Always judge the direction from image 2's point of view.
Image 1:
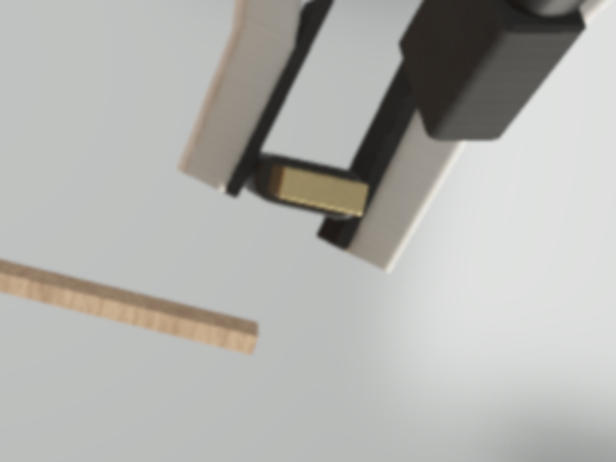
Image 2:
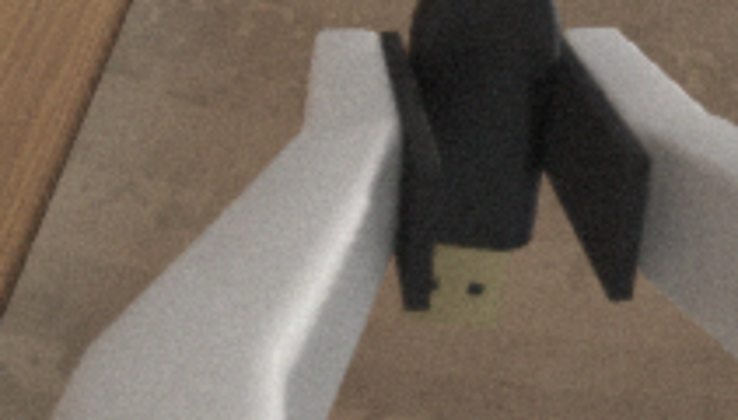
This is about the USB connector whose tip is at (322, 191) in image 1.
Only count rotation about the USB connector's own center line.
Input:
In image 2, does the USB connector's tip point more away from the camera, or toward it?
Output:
Away
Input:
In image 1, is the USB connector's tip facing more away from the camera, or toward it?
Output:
Toward
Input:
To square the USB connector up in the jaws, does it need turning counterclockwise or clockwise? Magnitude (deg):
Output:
Counterclockwise, 14°
